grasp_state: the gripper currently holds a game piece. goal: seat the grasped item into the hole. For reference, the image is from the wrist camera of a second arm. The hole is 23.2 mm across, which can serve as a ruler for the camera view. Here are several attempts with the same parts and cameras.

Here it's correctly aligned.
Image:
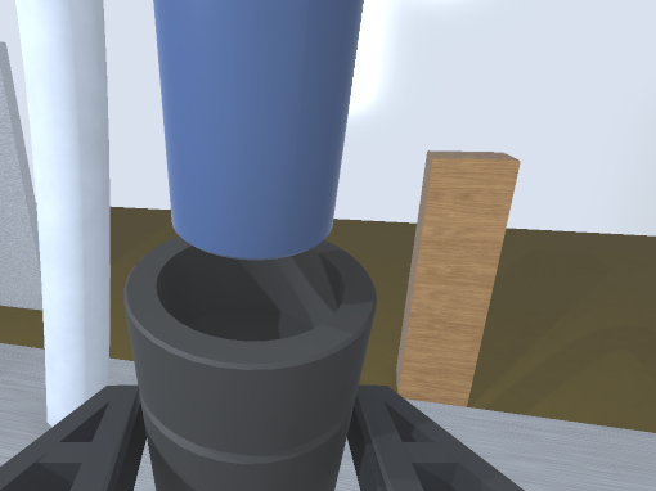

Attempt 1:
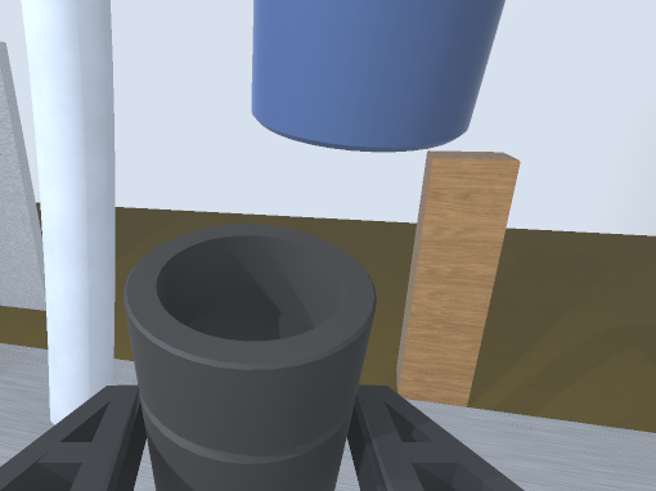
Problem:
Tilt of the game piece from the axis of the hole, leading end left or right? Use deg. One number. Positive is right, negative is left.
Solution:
0.0
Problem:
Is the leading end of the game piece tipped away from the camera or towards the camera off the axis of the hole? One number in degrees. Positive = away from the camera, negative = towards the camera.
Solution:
0.0
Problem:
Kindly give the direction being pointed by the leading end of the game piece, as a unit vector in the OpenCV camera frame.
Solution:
[-0.02, 0.80, 0.60]

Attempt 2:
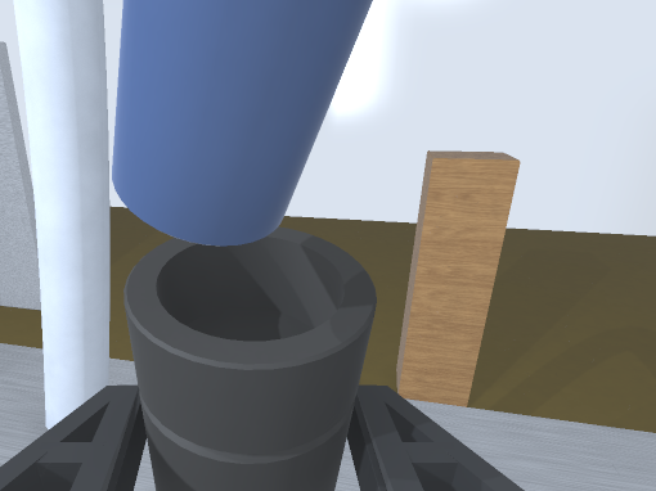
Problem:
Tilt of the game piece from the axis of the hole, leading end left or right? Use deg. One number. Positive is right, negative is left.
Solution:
-13.7
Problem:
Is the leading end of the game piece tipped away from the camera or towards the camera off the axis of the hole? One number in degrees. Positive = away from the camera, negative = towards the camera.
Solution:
12.5
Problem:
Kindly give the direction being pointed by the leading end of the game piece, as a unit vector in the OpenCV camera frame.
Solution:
[-0.26, 0.63, 0.73]

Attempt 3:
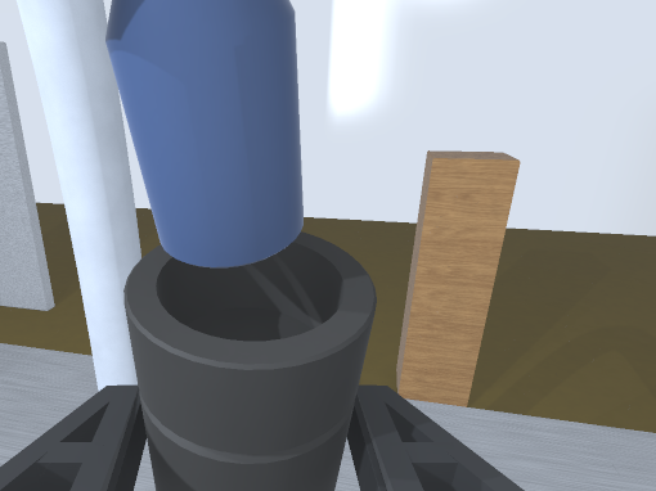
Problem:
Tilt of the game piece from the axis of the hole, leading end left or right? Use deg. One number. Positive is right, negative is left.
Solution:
7.6
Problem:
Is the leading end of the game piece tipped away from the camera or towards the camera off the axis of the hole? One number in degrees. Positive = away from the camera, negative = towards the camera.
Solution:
3.6
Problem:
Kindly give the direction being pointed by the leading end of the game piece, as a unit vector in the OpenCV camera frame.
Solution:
[0.11, 0.76, 0.65]

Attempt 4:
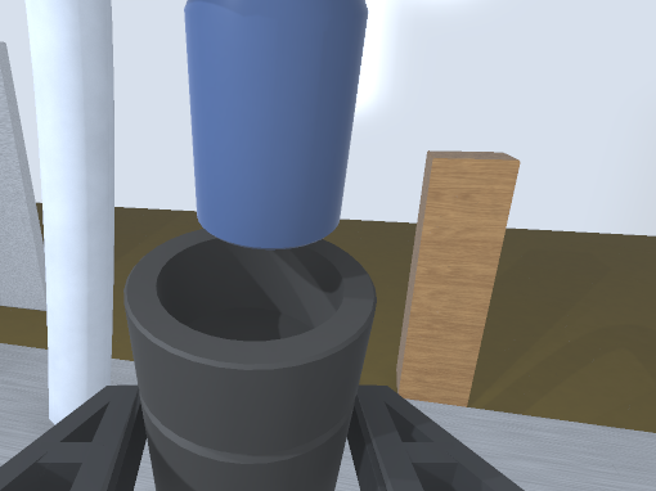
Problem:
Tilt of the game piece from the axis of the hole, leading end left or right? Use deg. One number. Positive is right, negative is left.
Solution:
0.7
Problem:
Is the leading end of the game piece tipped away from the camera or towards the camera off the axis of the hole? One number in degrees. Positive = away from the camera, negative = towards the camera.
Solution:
0.5
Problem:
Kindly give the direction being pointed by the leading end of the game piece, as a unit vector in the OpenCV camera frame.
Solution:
[-0.01, 0.79, 0.61]
